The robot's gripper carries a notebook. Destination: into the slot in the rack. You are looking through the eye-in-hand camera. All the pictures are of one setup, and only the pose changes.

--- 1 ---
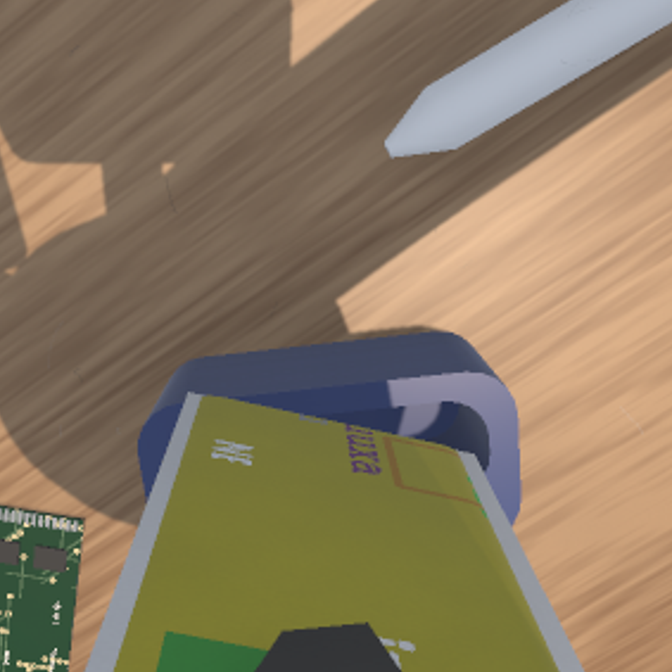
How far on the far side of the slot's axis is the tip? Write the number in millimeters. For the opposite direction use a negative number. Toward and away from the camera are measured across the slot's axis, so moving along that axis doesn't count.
-5.5
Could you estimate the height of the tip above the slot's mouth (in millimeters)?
12.9

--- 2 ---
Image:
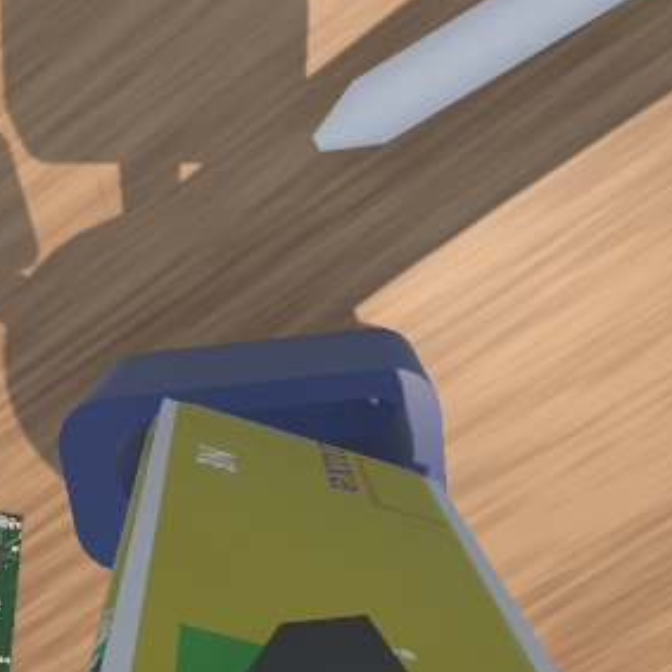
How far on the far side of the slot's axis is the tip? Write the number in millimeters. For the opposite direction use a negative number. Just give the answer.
-0.7
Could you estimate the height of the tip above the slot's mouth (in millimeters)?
11.3

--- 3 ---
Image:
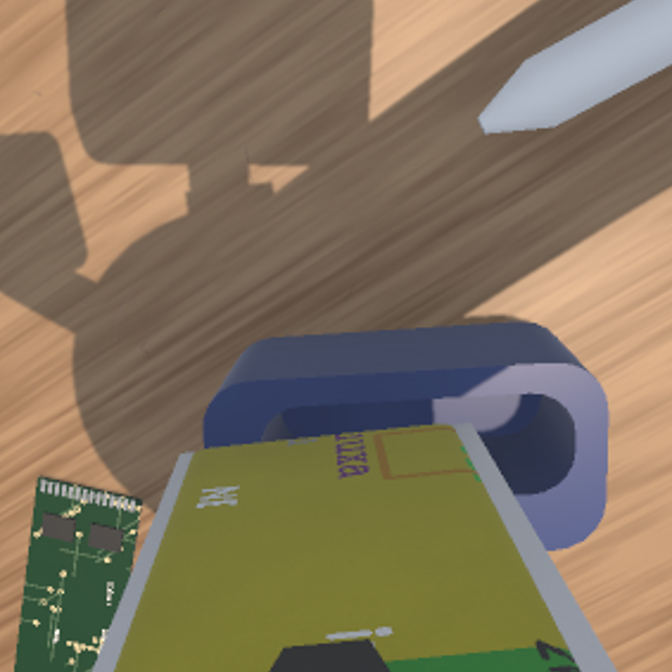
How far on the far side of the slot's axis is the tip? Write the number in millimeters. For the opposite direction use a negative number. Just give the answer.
+4.4
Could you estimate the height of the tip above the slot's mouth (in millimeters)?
3.8

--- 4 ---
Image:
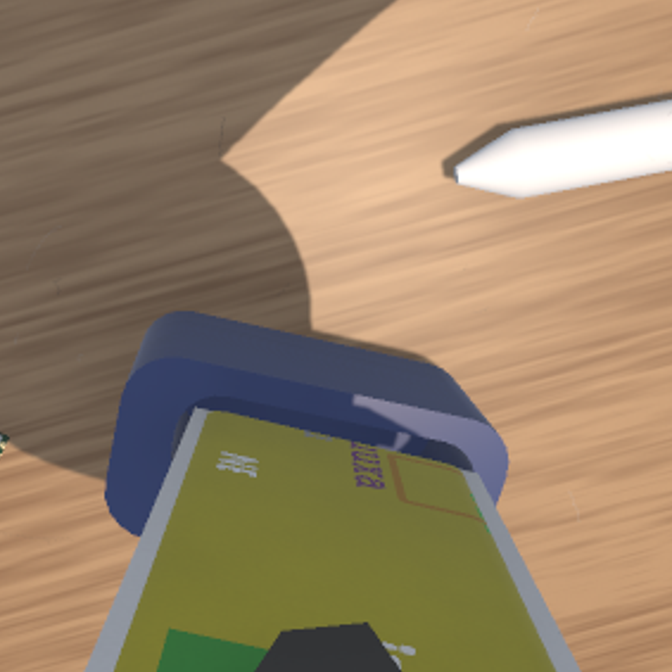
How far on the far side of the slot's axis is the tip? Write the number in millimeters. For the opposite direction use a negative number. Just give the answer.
-0.1
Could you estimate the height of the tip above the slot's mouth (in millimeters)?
4.7

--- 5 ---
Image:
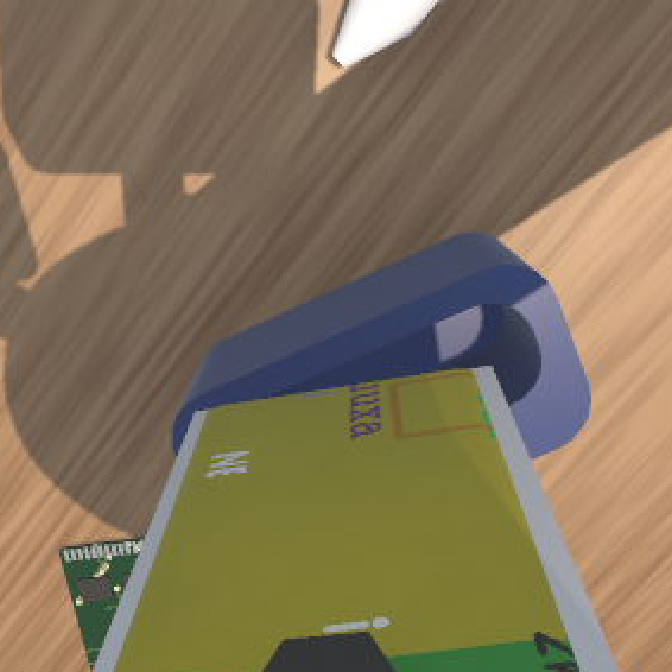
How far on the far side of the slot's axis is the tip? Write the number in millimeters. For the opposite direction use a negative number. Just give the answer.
+2.9
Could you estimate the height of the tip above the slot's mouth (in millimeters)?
2.7

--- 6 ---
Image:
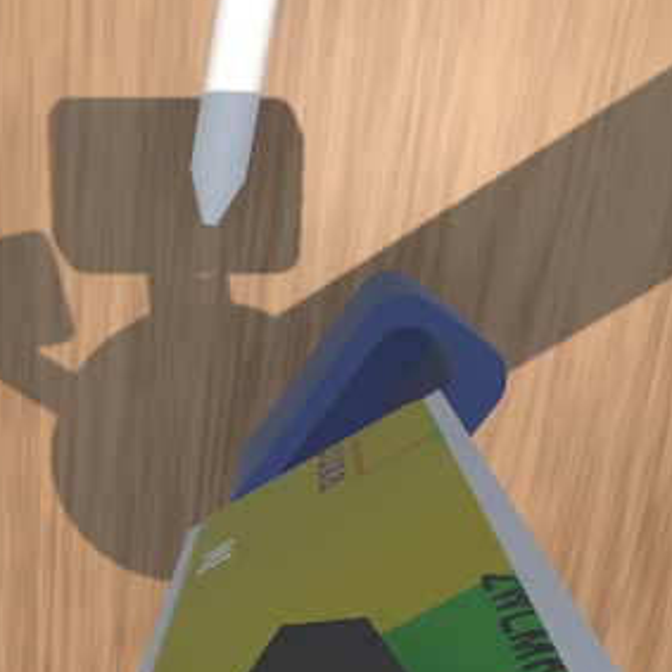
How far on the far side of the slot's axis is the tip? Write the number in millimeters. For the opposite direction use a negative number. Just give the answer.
-5.2
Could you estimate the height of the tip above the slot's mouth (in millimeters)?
52.9

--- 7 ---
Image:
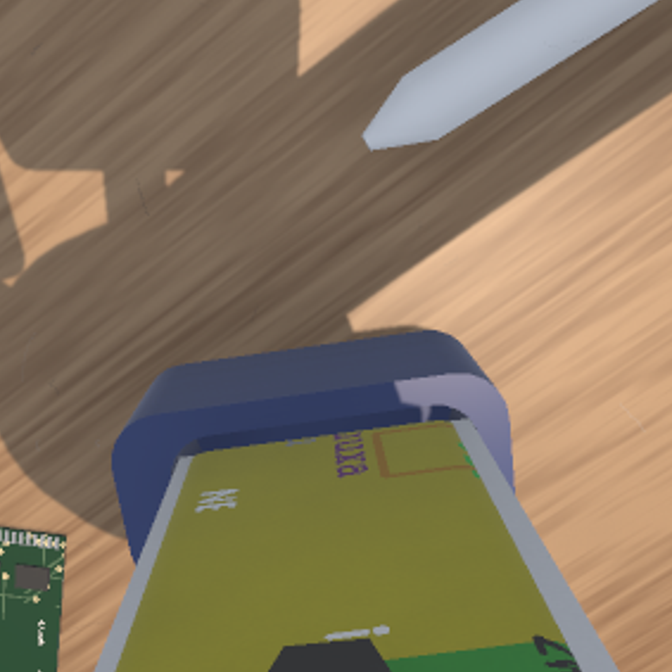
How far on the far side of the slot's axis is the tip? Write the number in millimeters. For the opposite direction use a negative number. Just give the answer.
0.0
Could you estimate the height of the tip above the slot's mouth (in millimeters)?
2.6

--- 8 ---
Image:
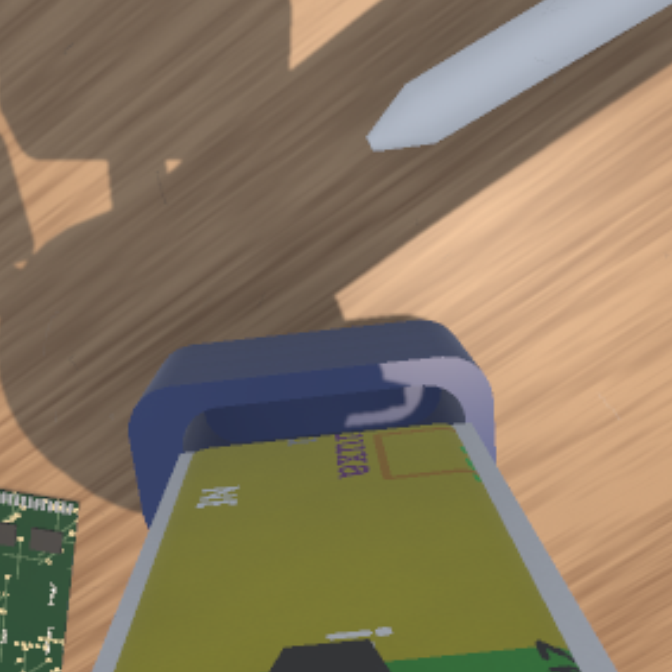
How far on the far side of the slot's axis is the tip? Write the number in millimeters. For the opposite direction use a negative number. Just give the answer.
0.0
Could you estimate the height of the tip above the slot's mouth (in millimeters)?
22.4
